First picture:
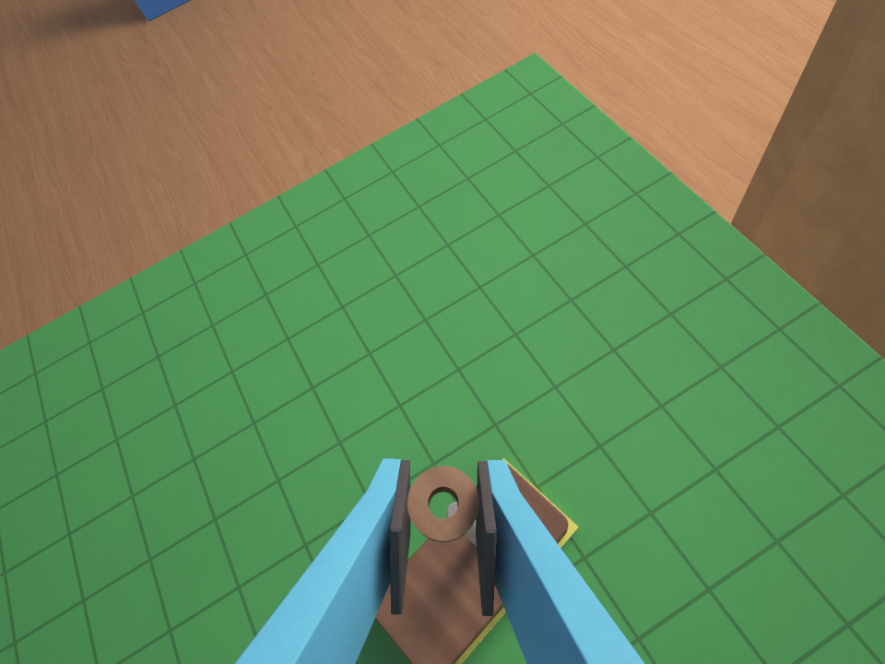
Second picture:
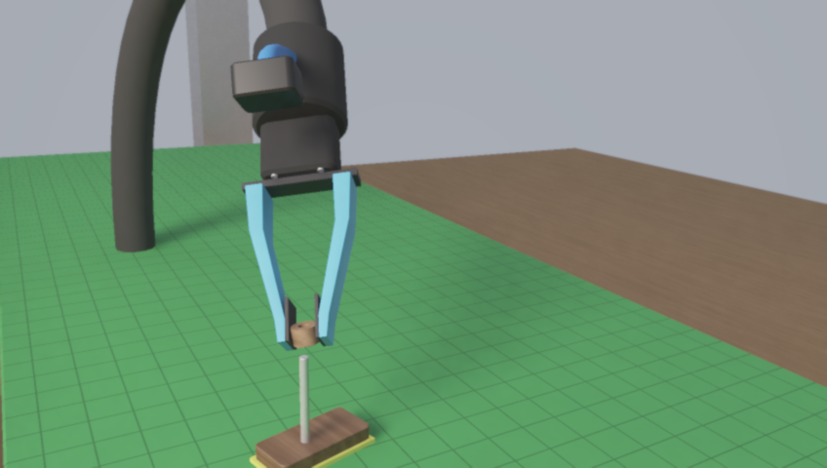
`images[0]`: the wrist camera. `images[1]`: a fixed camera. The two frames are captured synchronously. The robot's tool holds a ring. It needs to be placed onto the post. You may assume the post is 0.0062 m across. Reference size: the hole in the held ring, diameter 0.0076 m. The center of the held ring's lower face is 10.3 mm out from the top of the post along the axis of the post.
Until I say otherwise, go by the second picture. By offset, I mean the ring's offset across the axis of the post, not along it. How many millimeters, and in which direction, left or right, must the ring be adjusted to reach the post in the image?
2.1 mm, left

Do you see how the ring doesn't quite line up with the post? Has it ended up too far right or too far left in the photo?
It's ended up too far right.

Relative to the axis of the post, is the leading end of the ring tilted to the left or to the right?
Right

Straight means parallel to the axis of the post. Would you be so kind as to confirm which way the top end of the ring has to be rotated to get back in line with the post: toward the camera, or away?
Toward
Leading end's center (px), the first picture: [443, 506]
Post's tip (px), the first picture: [456, 512]
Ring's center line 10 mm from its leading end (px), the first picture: [443, 503]
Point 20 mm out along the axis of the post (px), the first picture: [445, 500]
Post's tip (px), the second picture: [303, 356]
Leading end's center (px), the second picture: [306, 342]
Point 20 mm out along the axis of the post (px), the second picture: [303, 329]
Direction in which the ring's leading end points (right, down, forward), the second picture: [0.14, 0.97, 0.20]
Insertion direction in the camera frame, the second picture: [-0.03, 0.96, 0.28]
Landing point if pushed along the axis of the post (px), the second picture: [307, 357]
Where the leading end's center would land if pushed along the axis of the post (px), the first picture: [449, 512]

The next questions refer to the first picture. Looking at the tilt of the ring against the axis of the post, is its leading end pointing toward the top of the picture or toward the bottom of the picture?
Up

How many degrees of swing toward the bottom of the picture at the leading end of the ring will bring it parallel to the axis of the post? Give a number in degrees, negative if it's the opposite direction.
+4
